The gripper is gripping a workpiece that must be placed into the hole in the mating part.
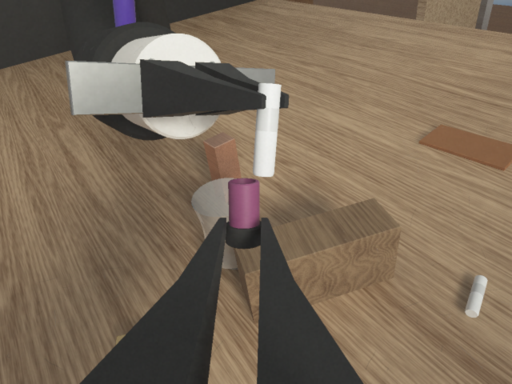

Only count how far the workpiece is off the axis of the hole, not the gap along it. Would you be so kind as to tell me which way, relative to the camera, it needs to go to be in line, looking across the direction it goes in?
Toward the camera
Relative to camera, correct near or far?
Near
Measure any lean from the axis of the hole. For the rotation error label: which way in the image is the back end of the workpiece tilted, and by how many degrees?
Right, 4°
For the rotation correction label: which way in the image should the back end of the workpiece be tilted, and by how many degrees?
Left, 4°
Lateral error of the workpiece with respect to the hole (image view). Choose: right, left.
Right
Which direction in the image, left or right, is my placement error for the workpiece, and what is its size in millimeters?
Right, 7.4 mm
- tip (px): [263, 175]
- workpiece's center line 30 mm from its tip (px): [269, 96]
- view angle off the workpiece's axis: 80°
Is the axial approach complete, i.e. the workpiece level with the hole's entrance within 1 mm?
yes
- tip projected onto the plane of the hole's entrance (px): [263, 176]
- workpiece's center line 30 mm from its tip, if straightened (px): [262, 96]
